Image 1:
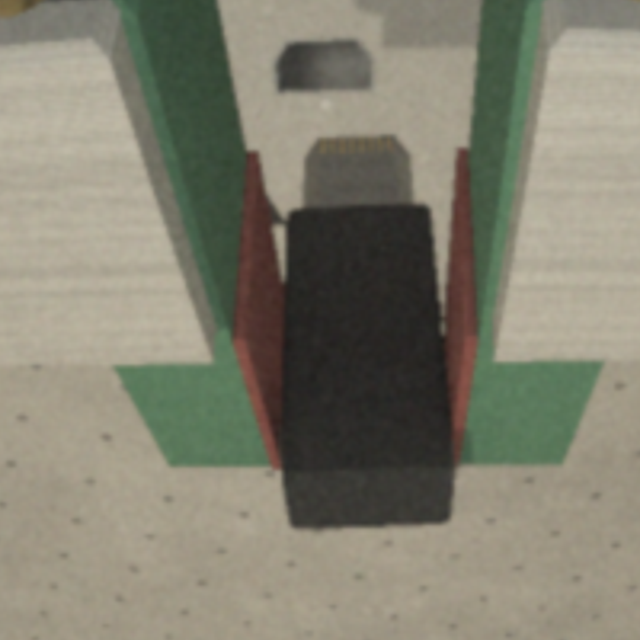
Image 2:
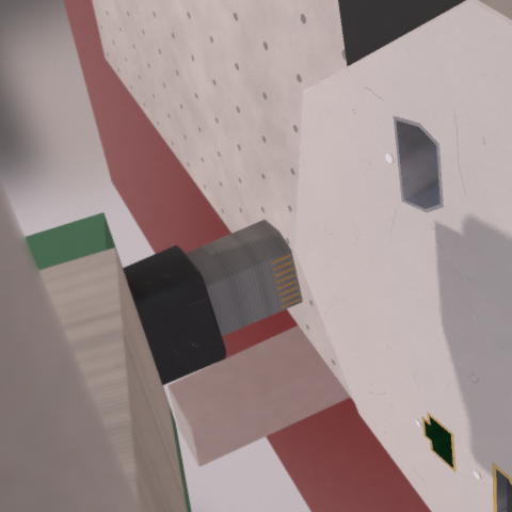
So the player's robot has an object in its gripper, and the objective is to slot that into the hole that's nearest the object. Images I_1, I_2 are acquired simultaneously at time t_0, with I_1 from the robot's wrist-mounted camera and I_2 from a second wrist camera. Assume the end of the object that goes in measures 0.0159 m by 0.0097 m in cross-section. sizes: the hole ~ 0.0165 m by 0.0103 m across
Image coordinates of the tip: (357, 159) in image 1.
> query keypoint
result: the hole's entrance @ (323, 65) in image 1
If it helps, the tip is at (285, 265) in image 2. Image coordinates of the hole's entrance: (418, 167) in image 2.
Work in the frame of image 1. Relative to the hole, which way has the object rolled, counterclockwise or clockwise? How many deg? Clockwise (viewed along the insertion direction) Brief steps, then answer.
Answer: Across its tip, its midline runs from (304, 161) to (410, 157)
Matched to the hole, that would run from (304, 161) to (410, 157)
So it's rolled about 0°
Answer: 0°

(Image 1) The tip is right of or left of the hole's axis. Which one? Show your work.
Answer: Tip at (357, 159), hole at (323, 65)
Gap along the axis ≈ 29.7 mm
Pushed straight in, it lands at (354, 51)
Its miss has a component of 31.4 px right
Scale that way ≈ 5.83 px/mm
Offset = 31.4 / 5.83 = 5.4 mm
Answer: Right

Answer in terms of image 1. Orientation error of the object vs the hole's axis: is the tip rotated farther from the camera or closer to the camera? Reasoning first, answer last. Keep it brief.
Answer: If it were straight, the object would be seen about 39° from end-on
It's seen about 42° from end-on
Its tail end leans 42 - 39 = 3° farther from the camera, so its tip points closer to the camera
Answer: Closer

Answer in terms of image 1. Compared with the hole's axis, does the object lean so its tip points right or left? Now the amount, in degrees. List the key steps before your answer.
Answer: Tip at (357, 159)
50 mm back along its center line: (367, 442)
If it were straight, that would be at (364, 429)
The difference has a component of 3.4 px right
At about 8.44 px/mm, that's 3.4 / 8.44 = 0.4 mm
Its tail end leans asin(0.4 / 50) = 0° that way
Answer: 0°

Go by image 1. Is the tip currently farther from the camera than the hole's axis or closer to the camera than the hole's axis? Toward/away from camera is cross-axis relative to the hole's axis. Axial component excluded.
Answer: Closer
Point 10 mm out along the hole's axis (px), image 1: (322, 99)
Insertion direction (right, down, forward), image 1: [-0.03, -0.78, 0.62]
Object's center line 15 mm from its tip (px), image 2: (210, 297)
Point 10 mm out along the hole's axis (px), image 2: (369, 190)
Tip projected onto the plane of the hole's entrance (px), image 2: (431, 198)

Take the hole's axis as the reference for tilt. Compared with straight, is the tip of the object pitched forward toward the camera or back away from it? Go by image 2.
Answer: The tip is pitched forward toward the camera.
